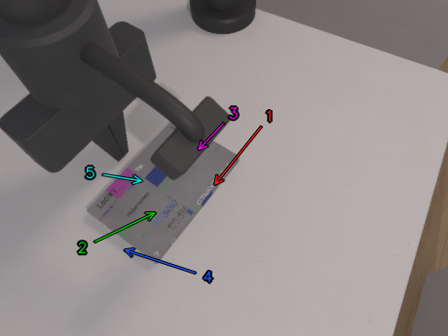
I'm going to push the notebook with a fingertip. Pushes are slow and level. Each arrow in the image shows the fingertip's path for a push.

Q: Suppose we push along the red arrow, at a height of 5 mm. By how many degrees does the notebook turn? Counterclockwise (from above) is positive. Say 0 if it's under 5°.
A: -17
